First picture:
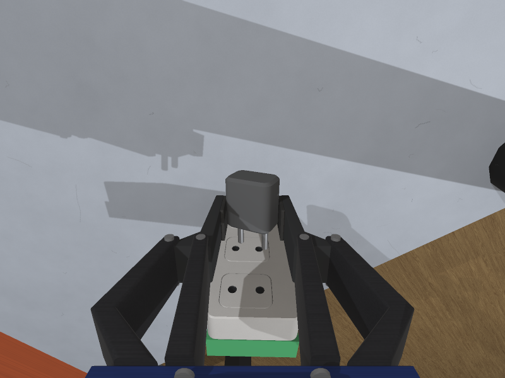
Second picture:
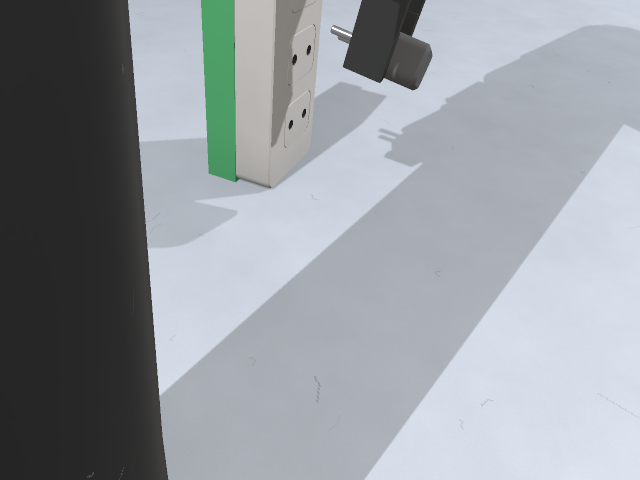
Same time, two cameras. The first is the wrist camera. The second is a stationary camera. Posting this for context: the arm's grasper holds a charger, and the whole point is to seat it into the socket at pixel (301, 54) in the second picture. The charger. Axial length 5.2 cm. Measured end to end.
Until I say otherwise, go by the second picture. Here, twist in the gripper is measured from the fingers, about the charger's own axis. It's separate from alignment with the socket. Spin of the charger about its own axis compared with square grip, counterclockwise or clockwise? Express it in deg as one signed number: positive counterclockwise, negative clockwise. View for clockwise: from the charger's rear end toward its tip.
-26

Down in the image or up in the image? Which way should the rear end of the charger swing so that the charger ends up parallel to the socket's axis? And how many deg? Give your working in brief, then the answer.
Tip at (335, 32)
50 mm back along its center line: (420, 68)
If it were straight, that would be at (424, 52)
The difference has a component of 15.9 px down in the image
At about 2.03 px/mm, that's 15.9 / 2.03 = 7.8 mm
Its rear end leans asin(7.8 / 50) = 9° that way, so its tip points up in the image
Answer: up, 9°

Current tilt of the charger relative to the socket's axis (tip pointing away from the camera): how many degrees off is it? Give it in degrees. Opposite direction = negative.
-5

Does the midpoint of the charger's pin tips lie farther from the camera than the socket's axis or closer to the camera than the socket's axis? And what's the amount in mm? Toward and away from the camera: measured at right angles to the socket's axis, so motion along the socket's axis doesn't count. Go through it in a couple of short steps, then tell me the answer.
The second picture: tip at (335, 32), socket at (301, 54)
The first picture: tip at (252, 245), socket at (247, 248)
Let g be the gap along the axis, d the offset away from the second picture's camera, and s the offset downward in the second picture
s ≈ -15.9 mm
In the second picture it looks 15.2 mm out along the axis: 0.92 g + 0.38 d + 0.01 s = 15.2
In the first picture it looks 3.7 mm across the axis (right is positive): -0.94 d + 0.34 s = 3.7
Solving: g = 20.7 mm, d = -9.7 mm
Answer: closer, 9.7 mm

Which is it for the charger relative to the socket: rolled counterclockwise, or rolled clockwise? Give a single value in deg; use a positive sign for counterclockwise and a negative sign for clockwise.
-26

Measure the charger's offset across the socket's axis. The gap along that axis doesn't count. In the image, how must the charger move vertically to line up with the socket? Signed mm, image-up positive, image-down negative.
-15.9 mm
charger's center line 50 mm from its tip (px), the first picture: (252, 179)
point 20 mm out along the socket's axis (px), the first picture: (247, 229)
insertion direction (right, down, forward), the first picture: [-0.03, 0.86, 0.51]
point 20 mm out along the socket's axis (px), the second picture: (333, 62)
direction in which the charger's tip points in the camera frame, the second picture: [-0.90, -0.43, 0.12]
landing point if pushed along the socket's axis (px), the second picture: (301, 24)
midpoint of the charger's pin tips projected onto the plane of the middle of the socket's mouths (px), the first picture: (251, 265)

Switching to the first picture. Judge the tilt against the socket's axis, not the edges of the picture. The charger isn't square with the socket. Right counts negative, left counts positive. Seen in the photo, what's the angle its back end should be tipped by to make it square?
-2°
